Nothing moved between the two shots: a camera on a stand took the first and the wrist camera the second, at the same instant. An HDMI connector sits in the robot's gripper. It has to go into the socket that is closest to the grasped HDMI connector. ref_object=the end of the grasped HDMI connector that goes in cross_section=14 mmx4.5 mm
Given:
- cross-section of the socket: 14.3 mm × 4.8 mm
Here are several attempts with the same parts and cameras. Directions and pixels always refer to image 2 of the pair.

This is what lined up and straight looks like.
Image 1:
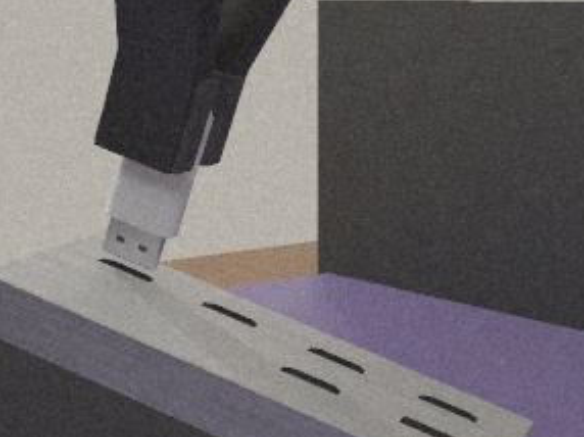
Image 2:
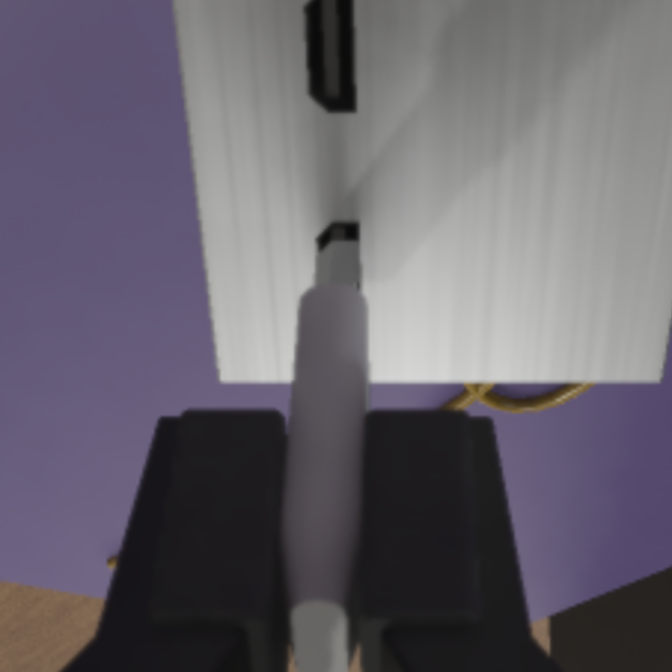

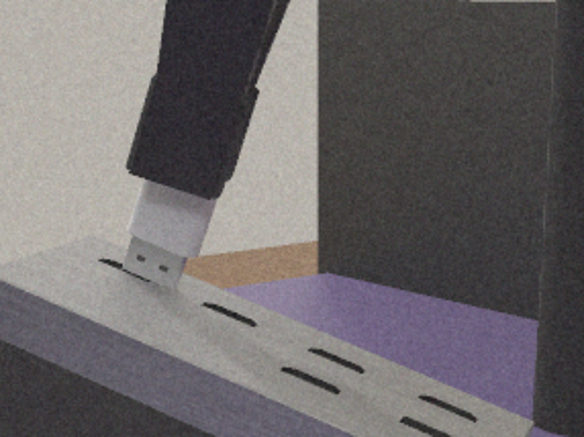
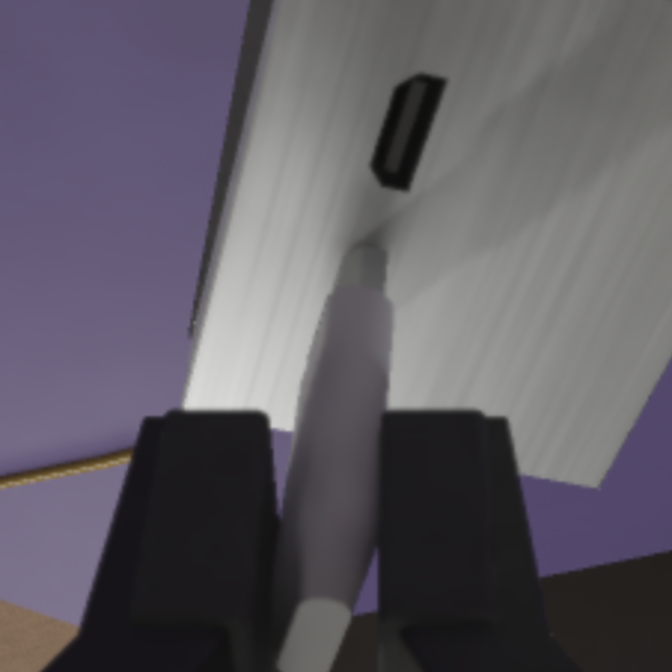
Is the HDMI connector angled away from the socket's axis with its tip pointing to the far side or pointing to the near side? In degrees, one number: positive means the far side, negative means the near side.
+0.8

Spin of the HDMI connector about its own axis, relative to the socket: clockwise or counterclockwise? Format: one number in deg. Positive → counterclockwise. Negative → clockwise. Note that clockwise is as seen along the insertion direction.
+0.2
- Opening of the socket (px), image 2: (337, 332)
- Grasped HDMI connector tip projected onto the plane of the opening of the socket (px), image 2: (352, 291)
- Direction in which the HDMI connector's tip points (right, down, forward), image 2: [0.05, -0.65, 0.76]
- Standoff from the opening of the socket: 0.3 mm

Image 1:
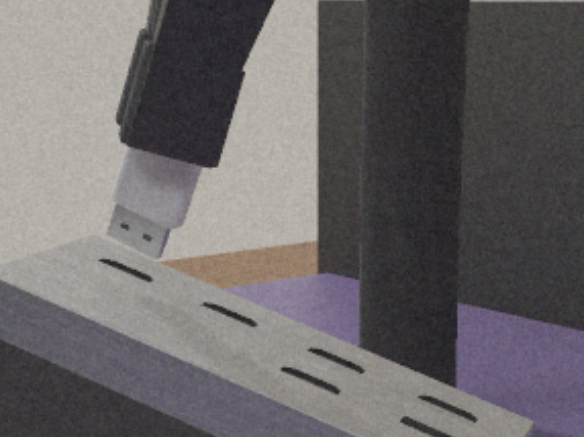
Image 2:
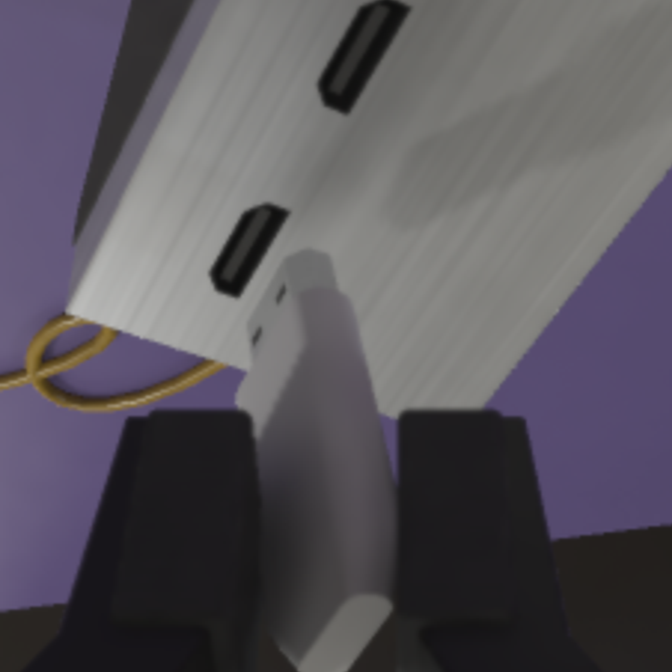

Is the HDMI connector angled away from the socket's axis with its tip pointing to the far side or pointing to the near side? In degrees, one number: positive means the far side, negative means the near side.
+1.0

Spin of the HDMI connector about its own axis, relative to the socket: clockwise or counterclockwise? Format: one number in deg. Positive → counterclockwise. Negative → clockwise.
0.0
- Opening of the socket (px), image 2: (245, 249)
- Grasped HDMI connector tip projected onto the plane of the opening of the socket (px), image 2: (282, 250)
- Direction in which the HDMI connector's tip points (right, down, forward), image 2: [-0.18, -0.64, 0.75]
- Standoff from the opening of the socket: 7.7 mm
